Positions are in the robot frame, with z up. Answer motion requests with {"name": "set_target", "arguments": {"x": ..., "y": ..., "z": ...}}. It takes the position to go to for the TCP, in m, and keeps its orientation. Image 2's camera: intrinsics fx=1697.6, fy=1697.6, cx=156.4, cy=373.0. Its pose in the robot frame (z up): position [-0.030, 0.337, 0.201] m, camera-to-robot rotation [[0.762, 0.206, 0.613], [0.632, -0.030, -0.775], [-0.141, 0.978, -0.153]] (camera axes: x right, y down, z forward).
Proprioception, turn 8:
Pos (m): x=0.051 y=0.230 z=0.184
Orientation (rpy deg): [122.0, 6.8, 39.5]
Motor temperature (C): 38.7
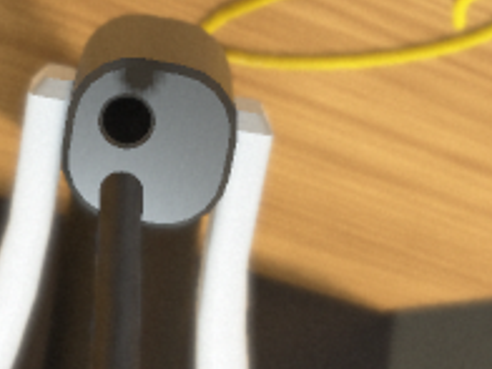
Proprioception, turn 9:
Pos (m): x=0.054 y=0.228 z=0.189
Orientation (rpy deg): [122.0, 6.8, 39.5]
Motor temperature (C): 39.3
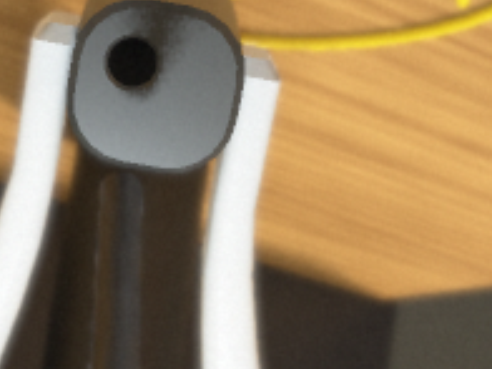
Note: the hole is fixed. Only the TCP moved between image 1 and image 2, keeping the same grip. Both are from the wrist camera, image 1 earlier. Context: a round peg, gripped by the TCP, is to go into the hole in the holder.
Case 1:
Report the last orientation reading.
[122.0, 6.8, 39.5]
